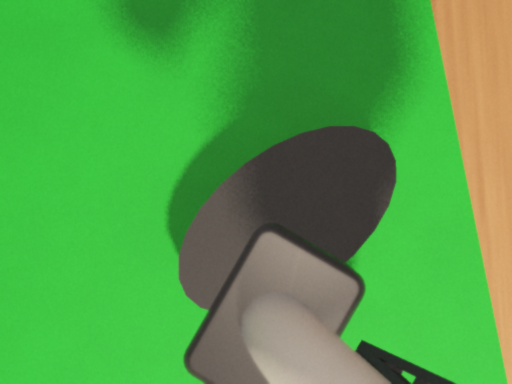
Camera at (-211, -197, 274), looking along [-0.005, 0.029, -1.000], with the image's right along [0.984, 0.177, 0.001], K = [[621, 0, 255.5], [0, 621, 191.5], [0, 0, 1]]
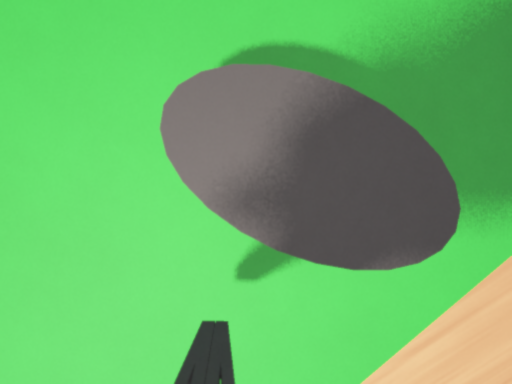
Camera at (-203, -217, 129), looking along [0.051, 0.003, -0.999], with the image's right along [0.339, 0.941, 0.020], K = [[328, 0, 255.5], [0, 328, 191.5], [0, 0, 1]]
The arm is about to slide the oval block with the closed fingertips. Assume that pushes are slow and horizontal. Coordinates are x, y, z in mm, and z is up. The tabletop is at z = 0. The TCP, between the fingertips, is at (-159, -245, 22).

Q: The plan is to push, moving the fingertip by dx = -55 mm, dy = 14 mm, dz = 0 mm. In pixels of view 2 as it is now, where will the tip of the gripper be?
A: (198, 157)

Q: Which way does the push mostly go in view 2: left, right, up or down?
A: up

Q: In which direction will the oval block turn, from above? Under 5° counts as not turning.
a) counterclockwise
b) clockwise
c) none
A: b
